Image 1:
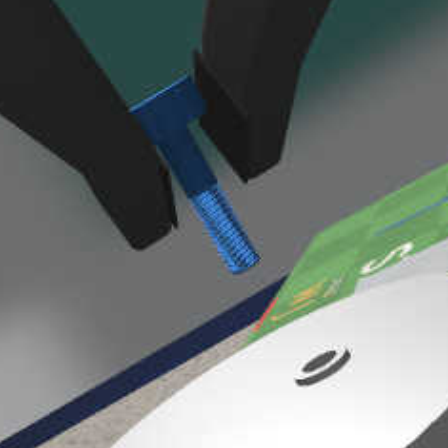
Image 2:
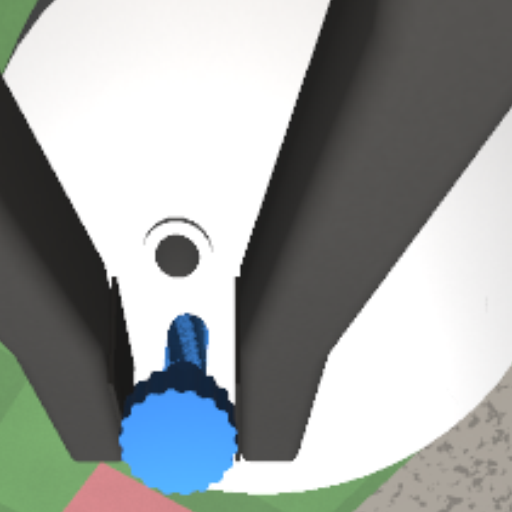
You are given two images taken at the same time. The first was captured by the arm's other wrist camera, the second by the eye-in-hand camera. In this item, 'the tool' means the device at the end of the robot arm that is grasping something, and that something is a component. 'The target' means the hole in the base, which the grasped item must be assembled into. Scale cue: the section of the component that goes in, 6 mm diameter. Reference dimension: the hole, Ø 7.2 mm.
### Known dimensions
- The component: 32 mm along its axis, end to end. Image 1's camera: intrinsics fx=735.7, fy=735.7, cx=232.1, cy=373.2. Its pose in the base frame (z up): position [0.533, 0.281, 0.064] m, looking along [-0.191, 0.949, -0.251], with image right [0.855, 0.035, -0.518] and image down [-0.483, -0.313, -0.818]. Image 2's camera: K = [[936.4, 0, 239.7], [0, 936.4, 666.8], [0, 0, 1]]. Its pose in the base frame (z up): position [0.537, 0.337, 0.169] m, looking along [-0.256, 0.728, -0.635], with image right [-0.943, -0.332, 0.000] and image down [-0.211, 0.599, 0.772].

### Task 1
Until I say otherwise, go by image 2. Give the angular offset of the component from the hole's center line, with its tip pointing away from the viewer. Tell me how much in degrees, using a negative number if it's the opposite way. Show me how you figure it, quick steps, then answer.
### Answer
If it were straight, the component would be seen about 31° from end-on
It's seen about 24° from end-on
Its tail end leans 31 - 24 = 7° toward the viewer, so its tip points away from the viewer
Final answer: 7

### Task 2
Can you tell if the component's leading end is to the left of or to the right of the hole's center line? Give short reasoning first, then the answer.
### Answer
Tip at (188,332), hole at (177,256)
Gap along the axis ≈ 22.1 mm
Pushed straight in, it lands at (193,257)
Its miss has a component of 15.8 px to the right
Scale that way ≈ 6.28 px/mm
Offset = 15.8 / 6.28 = 2.5 mm
Final answer: right
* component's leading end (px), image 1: (245,266)
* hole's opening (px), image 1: (319,361)
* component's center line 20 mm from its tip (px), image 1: (187,163)
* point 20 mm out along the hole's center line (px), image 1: (263,268)
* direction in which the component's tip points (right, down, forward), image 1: [0.48, 0.79, 0.37]
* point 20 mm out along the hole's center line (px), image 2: (171,324)
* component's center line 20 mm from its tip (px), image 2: (182,398)
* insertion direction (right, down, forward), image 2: [0.00, -0.77, 0.64]
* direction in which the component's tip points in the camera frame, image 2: [0.00, -0.69, 0.73]
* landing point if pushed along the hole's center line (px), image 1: (307,369)
